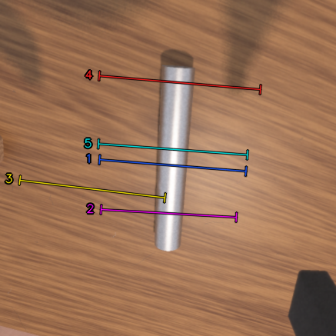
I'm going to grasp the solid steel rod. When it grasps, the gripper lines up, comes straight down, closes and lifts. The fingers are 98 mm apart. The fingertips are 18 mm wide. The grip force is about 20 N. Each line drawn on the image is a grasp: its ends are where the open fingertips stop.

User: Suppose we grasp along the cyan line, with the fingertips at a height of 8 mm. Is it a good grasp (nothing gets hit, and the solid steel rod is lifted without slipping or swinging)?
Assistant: Yes
